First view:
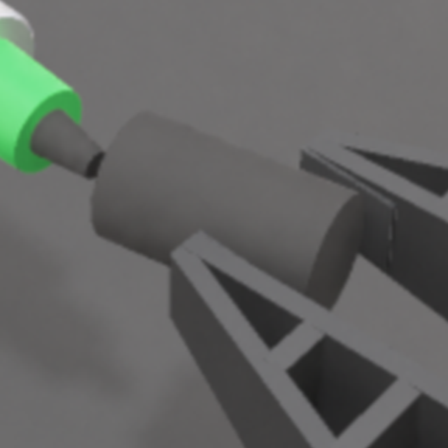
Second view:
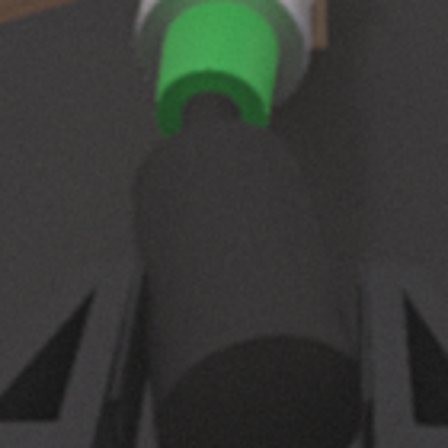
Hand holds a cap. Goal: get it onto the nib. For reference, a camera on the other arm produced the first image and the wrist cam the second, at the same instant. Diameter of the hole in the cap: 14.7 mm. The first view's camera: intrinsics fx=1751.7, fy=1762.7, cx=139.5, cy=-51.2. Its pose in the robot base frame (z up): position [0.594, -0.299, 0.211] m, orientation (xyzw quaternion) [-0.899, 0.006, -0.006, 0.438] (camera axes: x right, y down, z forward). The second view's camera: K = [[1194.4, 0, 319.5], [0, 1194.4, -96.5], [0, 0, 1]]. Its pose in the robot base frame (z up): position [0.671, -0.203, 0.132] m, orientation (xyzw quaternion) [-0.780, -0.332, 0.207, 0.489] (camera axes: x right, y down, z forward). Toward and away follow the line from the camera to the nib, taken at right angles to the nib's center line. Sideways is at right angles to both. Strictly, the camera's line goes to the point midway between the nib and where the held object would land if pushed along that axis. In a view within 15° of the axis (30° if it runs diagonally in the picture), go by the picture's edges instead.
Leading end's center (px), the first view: (125, 173)
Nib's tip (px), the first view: (96, 165)
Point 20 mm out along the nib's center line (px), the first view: (216, 249)
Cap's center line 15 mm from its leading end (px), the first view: (230, 217)
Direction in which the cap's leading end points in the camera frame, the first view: [-0.86, -0.30, 0.42]
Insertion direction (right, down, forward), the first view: [-0.73, -0.43, 0.54]
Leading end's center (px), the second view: (215, 189)
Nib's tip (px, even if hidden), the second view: (203, 166)
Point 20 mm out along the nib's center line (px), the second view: (180, 312)
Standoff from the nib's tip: 3.5 mm
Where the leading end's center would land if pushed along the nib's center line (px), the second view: (218, 167)
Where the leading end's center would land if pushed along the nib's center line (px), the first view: (105, 159)
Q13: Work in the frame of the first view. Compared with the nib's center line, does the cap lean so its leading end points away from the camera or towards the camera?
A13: Towards
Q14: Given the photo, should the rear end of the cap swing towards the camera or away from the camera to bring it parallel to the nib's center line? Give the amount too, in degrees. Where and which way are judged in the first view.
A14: 5.9° towards
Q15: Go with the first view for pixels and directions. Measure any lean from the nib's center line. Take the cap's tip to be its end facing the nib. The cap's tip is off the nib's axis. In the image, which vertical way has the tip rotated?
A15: Down
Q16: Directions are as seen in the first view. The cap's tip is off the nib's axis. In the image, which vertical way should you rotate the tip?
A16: Up
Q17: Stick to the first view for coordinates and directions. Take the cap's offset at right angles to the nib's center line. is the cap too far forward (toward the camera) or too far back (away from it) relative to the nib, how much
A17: too far back, 1.0 mm
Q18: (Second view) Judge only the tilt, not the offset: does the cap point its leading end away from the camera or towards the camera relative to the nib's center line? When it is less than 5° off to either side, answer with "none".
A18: none
